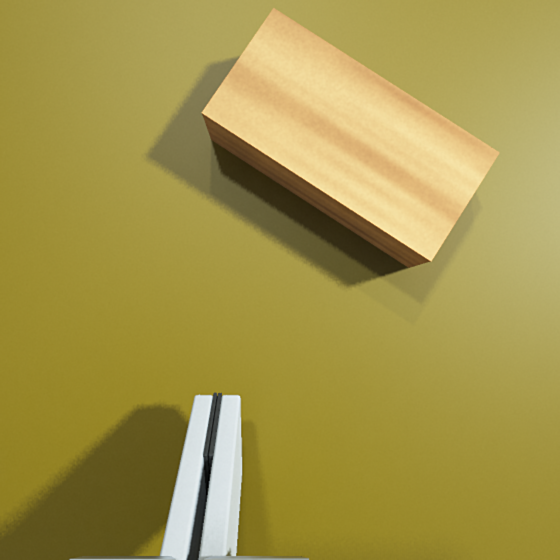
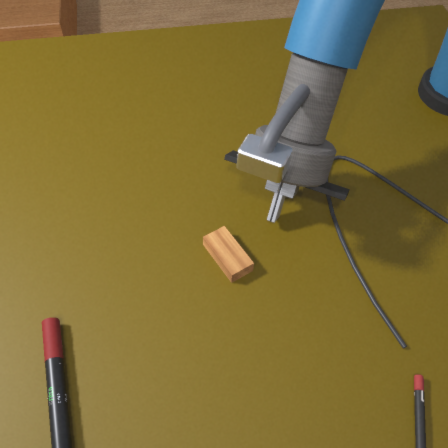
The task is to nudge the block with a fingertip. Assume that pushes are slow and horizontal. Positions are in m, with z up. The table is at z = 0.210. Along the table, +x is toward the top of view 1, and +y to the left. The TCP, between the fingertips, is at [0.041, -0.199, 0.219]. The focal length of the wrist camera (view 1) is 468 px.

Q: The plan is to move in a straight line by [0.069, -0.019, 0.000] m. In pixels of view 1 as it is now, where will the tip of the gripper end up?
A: [308, 105]

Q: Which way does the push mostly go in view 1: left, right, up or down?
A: up

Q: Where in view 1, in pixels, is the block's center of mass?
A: [345, 145]

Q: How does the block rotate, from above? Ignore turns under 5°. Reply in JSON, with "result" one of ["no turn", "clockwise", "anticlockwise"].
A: {"result": "clockwise"}

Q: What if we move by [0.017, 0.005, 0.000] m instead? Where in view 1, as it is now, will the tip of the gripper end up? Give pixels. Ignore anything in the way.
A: [198, 349]

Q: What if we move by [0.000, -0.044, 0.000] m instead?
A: [432, 431]
